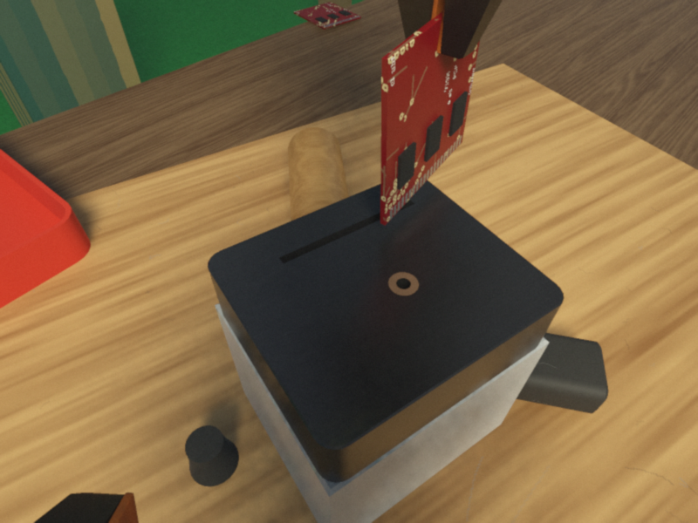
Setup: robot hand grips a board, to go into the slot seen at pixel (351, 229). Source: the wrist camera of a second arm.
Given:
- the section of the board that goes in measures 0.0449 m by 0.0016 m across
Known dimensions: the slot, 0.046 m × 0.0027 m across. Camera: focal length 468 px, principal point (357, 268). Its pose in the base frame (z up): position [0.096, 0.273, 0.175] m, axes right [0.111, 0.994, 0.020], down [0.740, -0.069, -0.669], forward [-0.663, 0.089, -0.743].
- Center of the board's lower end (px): (424, 180)
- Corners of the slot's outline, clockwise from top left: (278, 257), (409, 199), (415, 203), (283, 263)
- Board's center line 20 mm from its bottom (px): (430, 124)
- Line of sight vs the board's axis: 48 degrees
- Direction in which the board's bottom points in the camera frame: [0.03, 0.61, 0.79]
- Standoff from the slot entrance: 6.3 mm
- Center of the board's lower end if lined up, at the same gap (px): (351, 213)
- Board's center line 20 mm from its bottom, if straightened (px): (433, 121)
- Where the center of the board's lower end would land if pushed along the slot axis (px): (421, 196)
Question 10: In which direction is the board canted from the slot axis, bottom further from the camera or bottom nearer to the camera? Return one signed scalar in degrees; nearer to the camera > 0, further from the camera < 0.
-5
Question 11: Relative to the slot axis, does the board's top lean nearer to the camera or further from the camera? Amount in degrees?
Nearer, 5 degrees
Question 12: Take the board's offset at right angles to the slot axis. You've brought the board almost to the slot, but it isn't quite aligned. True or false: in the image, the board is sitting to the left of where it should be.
False
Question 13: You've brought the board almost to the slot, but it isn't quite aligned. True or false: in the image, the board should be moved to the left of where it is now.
True
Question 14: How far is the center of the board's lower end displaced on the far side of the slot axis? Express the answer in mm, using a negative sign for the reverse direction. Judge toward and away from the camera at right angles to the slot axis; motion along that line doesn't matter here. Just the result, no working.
17.8
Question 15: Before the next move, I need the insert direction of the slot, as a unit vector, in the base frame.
[0.00, 0.00, -1.00]
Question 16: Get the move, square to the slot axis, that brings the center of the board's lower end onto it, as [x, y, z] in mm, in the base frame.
[13.1, -23.8, 0.0]
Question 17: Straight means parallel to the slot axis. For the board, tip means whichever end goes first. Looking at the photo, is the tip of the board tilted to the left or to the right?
To the right.
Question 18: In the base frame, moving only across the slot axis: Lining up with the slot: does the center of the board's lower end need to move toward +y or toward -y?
-y
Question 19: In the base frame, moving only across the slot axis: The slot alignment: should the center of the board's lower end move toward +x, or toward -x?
+x
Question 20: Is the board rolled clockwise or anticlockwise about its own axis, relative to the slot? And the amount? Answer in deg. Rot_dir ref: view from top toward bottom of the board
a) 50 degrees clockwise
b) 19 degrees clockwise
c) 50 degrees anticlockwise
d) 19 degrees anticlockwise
d
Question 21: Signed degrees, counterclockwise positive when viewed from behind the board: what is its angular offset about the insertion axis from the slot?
+19
